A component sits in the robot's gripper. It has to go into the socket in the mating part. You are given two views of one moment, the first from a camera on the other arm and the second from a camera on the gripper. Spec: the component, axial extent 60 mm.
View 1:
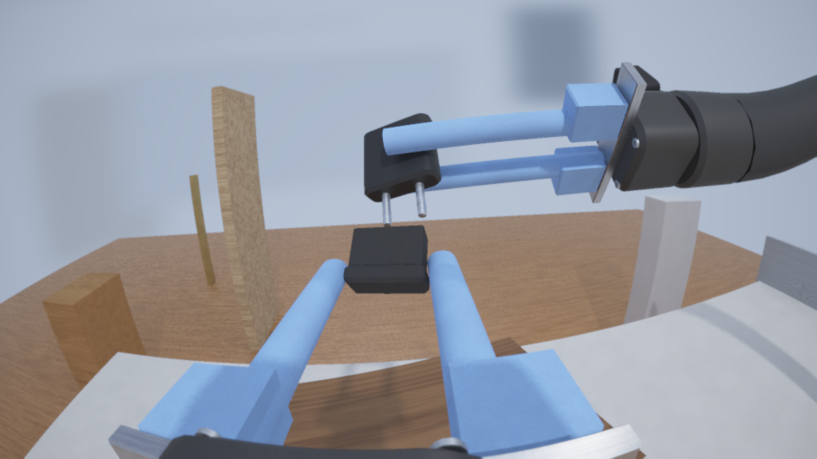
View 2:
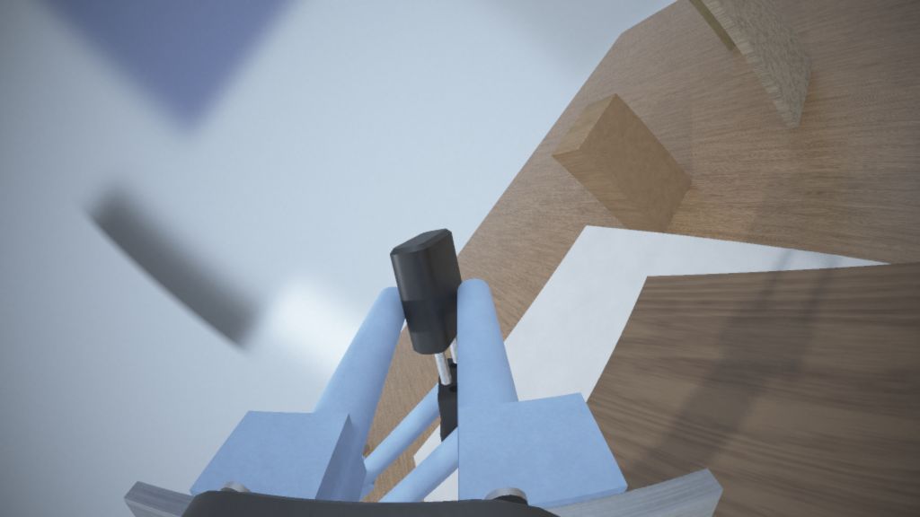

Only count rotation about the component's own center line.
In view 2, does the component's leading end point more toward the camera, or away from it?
away

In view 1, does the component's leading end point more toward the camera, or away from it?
toward

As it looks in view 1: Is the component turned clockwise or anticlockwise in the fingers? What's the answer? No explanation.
anticlockwise
